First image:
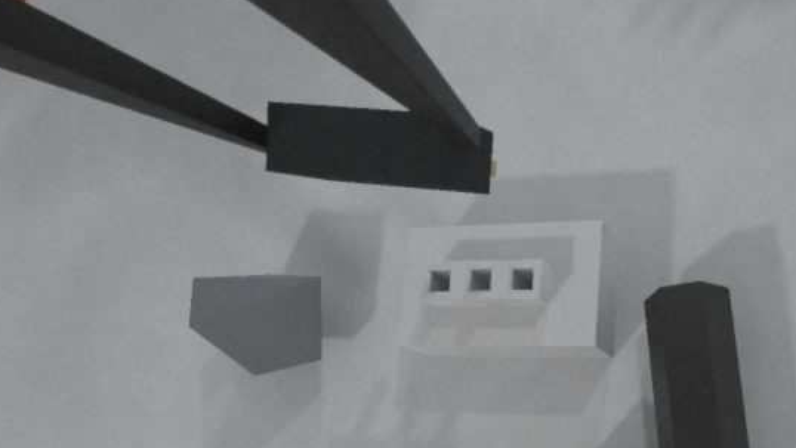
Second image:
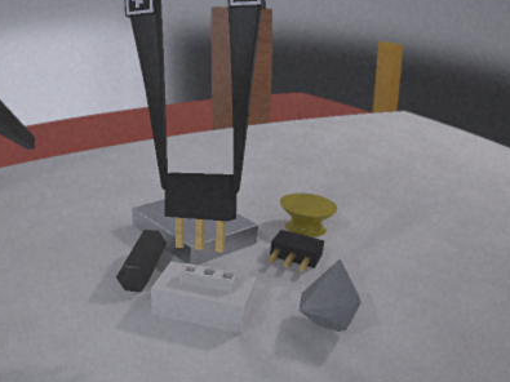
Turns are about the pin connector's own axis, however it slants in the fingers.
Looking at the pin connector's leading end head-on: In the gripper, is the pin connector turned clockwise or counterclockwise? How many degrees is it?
6 degrees counterclockwise
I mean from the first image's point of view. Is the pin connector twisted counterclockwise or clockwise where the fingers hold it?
clockwise
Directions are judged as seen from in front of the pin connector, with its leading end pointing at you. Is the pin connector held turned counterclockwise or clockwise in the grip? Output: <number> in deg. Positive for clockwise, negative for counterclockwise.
-6
